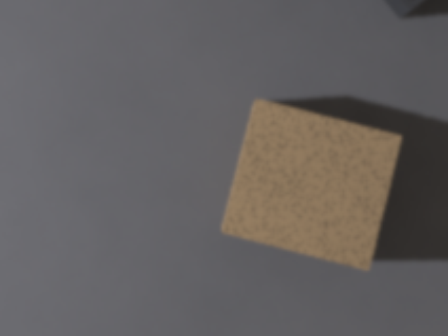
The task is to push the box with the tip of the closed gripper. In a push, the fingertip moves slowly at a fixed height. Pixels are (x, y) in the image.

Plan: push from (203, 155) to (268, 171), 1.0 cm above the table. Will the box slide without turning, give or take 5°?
Yes.

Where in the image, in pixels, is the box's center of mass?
(308, 182)

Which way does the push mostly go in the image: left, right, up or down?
right
